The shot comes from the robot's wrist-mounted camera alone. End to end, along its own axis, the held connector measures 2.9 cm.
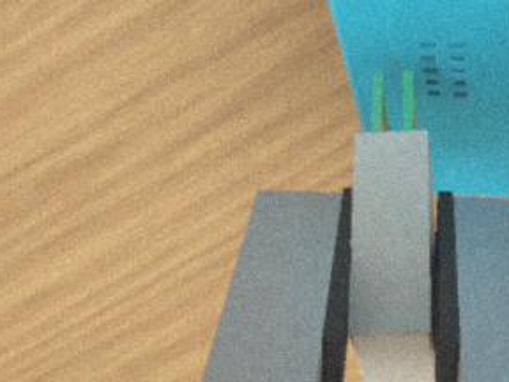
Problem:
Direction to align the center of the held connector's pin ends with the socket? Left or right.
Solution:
right
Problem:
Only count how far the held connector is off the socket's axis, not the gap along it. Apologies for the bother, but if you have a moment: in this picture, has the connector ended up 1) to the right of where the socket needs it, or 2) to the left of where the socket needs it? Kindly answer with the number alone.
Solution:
2
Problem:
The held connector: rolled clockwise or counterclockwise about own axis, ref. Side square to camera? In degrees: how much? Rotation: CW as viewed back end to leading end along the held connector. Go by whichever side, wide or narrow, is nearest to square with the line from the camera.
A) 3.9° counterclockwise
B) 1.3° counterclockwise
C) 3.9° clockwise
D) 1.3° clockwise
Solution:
A
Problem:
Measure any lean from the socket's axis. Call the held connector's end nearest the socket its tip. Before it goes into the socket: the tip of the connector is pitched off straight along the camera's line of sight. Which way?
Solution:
Away from the lens
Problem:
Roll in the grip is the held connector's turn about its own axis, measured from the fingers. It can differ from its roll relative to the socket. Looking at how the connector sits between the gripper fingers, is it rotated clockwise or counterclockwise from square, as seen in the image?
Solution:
Counterclockwise
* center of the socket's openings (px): (444, 71)
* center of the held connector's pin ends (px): (397, 102)
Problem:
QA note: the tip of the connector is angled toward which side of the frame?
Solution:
Left
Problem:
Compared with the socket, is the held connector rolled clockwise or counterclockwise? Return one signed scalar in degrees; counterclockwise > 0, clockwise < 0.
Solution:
-0.4
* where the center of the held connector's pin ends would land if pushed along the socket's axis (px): (399, 65)
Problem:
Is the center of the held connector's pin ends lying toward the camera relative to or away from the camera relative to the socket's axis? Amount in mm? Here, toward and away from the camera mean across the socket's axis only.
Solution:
toward, 1 mm
